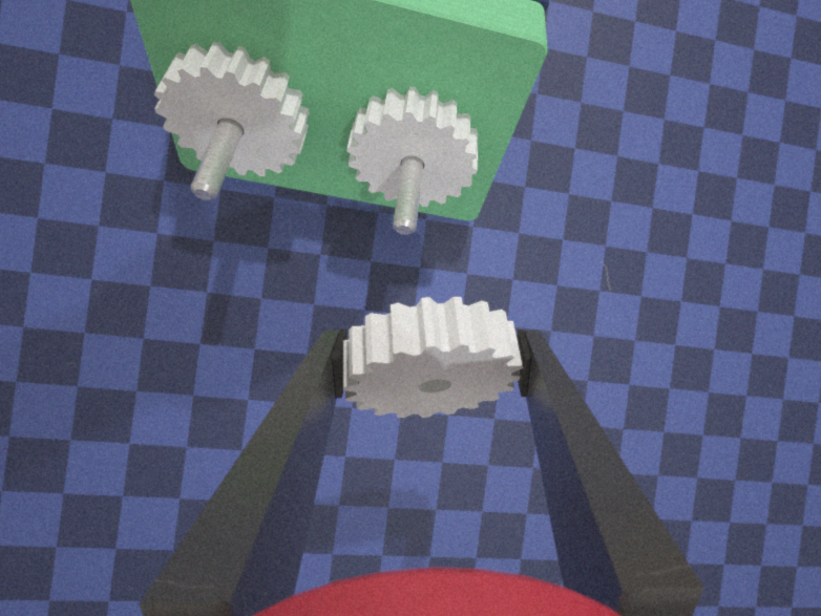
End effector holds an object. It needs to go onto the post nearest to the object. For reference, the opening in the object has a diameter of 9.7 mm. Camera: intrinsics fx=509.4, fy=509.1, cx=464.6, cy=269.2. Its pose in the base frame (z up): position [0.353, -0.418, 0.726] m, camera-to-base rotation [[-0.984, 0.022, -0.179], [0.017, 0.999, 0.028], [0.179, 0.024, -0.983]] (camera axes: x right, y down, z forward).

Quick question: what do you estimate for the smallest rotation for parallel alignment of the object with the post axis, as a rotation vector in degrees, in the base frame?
[-3, 6, -8]
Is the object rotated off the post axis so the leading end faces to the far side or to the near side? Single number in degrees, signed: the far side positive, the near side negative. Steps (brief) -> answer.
If it were straight, the object would be seen about 65° from end-on
It's seen about 63° from end-on
Its back end leans 65 - 63 = 2° to the near side, so its leading end points to the far side
=> 2
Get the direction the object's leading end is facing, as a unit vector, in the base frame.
[0.01, -0.80, -0.60]
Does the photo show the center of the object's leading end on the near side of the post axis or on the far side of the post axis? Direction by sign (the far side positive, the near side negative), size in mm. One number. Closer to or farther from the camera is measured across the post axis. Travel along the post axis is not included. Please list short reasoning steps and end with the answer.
Leading end at x=430, y=342, post at x=404, y=230
Gap along the axis ≈ 46.7 mm
Pushed straight on, it lands at x=440, y=222
Its miss has a component of 11.8 px to the near side
Scale that way ≈ 1.69 px/mm
Offset = 11.8 / 1.69 = 7.0 mm
=> -7.0
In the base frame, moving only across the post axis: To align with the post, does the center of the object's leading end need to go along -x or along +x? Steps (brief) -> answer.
Move right ≈ -12.7 mm, along [-0.99, 0.12, 0.09]
Move to the far side ≈ 7.0 mm, along [0.00, 0.56, -0.83]
x: -12.7 × -0.99 + 7.0 × 0.0 = 12.6 mm
=> +x
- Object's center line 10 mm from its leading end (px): x=433, y=372
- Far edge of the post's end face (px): x=403, y=234
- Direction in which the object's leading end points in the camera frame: [-0.13, -0.82, 0.56]
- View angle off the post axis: 53°
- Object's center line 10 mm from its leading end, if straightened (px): x=428, y=373
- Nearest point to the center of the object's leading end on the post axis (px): x=388, y=347
